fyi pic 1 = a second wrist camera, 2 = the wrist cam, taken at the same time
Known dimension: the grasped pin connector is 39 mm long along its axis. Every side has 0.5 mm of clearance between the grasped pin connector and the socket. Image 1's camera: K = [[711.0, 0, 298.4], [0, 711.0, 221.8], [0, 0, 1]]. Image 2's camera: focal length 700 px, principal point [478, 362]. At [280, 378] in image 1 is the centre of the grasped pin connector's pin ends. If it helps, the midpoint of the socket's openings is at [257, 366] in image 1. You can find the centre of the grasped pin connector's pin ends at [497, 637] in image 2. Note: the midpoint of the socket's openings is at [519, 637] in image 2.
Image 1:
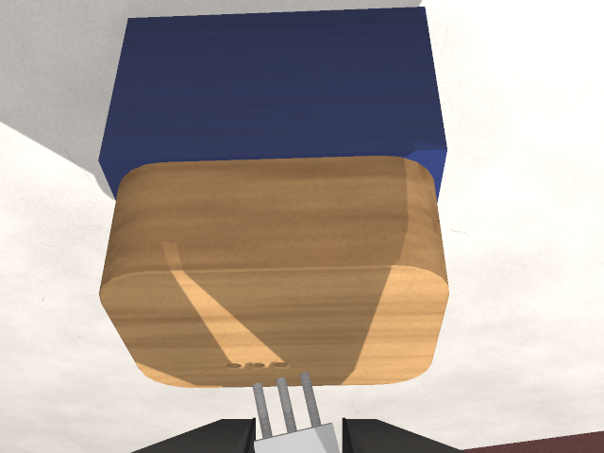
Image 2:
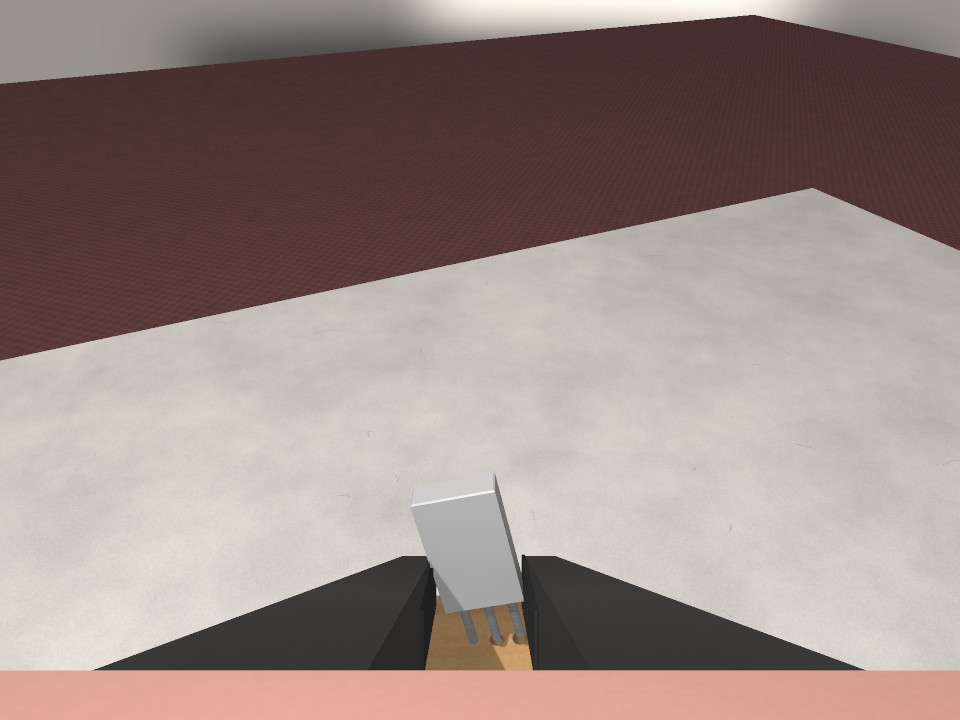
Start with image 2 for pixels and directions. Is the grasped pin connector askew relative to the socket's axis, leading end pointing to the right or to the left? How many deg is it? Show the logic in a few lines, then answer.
Leading end at [497, 637]
30 mm back along its center line: [464, 527]
If it were straight, that would be at [499, 542]
The difference has a component of 36.6 px to the left
At about 5.22 px/mm, that's 36.6 / 5.22 = 7.0 mm
Its back end leans asin(7.0 / 30) = 13° that way, so its leading end points to the right
=> 13° right

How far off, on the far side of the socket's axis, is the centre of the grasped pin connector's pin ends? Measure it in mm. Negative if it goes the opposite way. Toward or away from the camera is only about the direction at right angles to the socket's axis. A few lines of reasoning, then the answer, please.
Image 2: leading end at [497, 637], socket at [519, 637]
Image 1: leading end at [280, 378], socket at [257, 366]
Let g be the gap along the axis, d the offset away from image 2's camera, and s the offset to the right in image 2
s ≈ -4.9 mm
In image 2 it looks -0.3 mm out along the axis: 0.56 g + 0.83 d + 0.02 s = -0.3
In image 1 it looks 2.5 mm out along the axis: 0.92 g + 0.4 d = 2.5
Solving: g = 4.0 mm, d = -2.9 mm
=> -2.9

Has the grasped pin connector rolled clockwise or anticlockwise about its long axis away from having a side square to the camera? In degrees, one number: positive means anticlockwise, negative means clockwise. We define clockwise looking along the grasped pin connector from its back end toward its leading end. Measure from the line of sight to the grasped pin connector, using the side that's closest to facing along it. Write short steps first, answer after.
Across its leading end, its midline runs from [469, 641] to [524, 632]
Square to the camera, that would run from [470, 646] to [523, 628]
So it's rolled about 13° clockwise
=> -13

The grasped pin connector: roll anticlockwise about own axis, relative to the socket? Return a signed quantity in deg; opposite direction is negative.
-3

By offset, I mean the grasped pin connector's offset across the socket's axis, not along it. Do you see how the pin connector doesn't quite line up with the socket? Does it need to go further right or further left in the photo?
It needs to go further right.

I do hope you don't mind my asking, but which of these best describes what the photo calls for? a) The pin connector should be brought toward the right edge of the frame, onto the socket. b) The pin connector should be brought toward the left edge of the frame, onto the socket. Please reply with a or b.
a

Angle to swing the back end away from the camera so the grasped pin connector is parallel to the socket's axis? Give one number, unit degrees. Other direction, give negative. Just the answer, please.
-8

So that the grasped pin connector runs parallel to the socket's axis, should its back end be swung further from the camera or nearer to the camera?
Nearer

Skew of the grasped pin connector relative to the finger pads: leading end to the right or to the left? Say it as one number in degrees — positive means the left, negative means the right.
-13

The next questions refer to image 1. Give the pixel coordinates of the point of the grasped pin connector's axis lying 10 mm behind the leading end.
[291, 426]

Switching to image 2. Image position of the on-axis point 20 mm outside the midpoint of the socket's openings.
[523, 578]

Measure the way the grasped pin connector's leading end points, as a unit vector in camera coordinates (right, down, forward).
[0.22, 0.88, 0.42]

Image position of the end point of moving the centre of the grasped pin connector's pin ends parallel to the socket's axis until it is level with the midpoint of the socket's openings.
[496, 647]

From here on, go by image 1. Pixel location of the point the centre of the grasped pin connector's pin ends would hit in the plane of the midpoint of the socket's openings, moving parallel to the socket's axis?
[280, 361]
